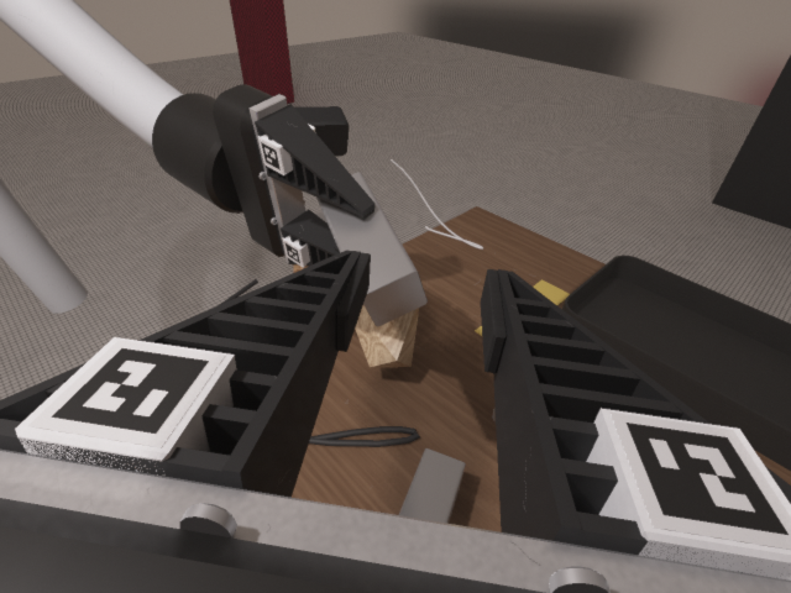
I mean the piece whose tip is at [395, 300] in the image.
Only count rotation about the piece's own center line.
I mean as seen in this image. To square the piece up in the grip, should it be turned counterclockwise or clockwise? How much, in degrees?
clockwise, 16°

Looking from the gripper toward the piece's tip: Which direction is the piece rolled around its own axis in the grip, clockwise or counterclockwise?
clockwise
